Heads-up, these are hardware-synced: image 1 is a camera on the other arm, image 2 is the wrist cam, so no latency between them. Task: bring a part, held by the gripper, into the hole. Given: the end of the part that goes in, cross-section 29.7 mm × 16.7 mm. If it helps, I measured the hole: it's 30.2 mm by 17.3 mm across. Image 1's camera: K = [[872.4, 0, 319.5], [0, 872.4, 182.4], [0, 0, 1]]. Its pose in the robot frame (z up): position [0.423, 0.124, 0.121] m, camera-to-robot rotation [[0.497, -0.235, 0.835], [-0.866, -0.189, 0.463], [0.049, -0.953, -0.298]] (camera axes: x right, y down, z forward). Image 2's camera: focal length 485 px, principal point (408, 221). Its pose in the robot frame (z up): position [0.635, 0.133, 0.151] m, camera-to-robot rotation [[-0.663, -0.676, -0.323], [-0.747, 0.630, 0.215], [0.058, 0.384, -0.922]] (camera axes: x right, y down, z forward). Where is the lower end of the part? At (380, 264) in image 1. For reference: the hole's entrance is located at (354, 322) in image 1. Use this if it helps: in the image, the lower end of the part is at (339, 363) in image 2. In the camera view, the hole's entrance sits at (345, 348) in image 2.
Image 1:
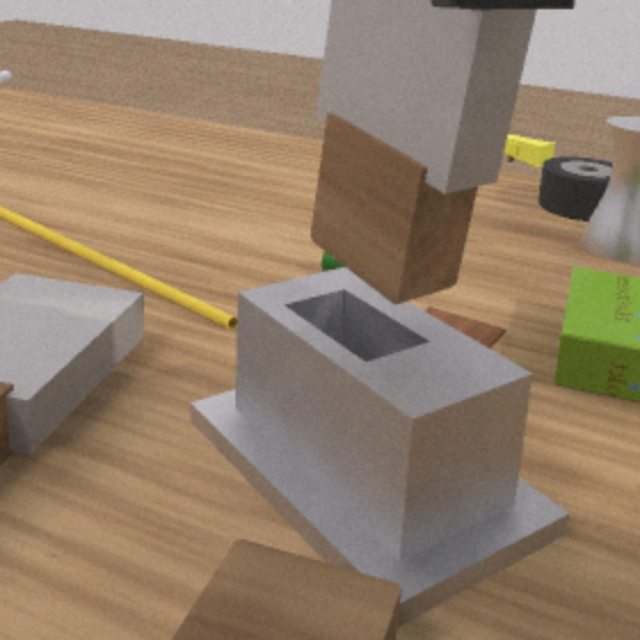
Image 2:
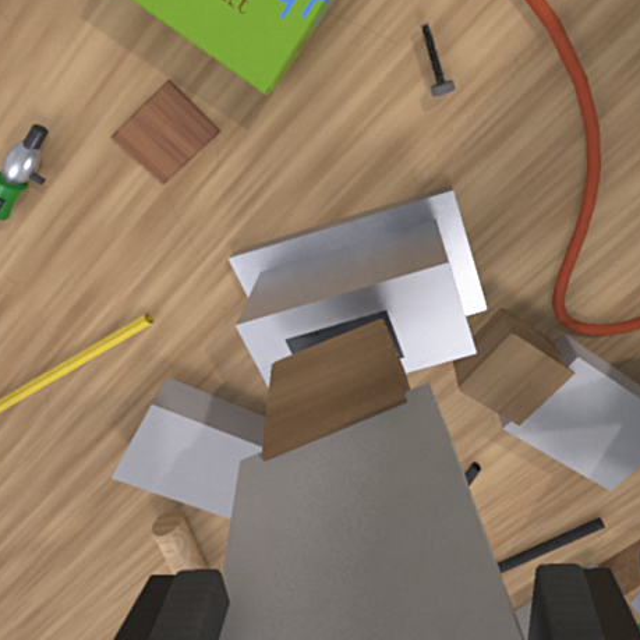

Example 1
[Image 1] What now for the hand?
Swing the part's tail end 5° to the left and 6° further from the camera, pivoting on its tip. Move the part 4.7 mm to the left and 2.5 mm nearer to the camera. Then slide it straight in.
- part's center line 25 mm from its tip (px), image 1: (399, 157)
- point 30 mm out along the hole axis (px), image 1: (363, 191)
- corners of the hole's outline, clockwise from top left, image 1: (283, 304), (344, 289), (430, 341), (365, 362)
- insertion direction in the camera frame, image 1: [-0.05, 0.95, 0.30]
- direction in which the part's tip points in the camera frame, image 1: [-0.13, 0.90, 0.41]
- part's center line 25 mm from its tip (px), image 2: (347, 436)
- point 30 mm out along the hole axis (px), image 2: (337, 430)
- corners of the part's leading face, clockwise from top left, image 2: (275, 361), (380, 318), (400, 366), (300, 407)
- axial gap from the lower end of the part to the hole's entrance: 13.1 mm
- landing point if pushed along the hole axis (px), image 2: (343, 333)
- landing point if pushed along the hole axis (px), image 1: (376, 319)
